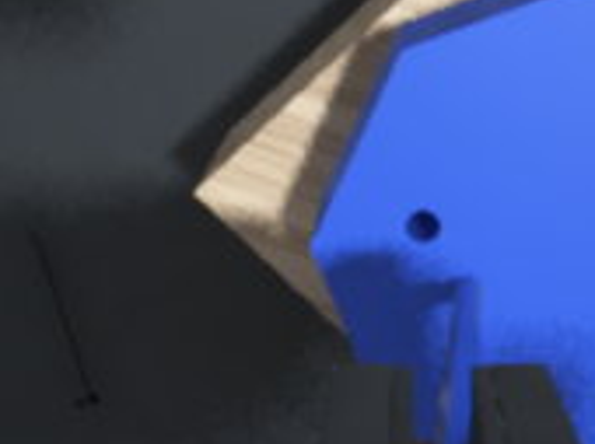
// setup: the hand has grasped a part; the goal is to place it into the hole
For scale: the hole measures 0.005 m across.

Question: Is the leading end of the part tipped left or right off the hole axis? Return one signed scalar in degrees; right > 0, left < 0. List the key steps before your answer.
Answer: Leading end at (469, 288)
30 mm back along its center line: (459, 389)
If it were straight, that would be at (489, 401)
The difference has a component of 28.7 px left
At about 8.79 px/mm, that's 28.7 / 8.79 = 3.3 mm
Its back end leans asin(3.3 / 30) = 6° that way, so its leading end points right
Final answer: 6

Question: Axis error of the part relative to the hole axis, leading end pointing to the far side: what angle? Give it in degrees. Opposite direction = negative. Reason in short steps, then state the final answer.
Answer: If it were straight, the part would be seen about 26° from end-on
It's seen about 23° from end-on
Its back end leans 26 - 23 = 3° to the near side, so its leading end points to the far side
Final answer: 3

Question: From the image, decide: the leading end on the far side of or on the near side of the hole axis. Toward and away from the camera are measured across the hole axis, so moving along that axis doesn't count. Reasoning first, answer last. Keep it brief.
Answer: Leading end at (469, 288), hole at (422, 226)
Gap along the axis ≈ 0.4 mm
Pushed straight in, it lands at (469, 287)
Its miss has a component of 65.8 px to the far side
Scale that way ≈ 6.43 px/mm
Offset = 65.8 / 6.43 = 10.2 mm
Final answer: far side

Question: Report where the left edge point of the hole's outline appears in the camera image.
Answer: (405, 229)

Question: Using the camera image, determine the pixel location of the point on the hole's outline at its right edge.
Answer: (440, 224)

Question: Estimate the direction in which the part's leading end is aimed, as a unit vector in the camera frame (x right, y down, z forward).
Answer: [0.12, -0.27, 0.96]

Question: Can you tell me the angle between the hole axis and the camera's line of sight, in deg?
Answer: 22°

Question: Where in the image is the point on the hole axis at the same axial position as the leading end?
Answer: (422, 227)
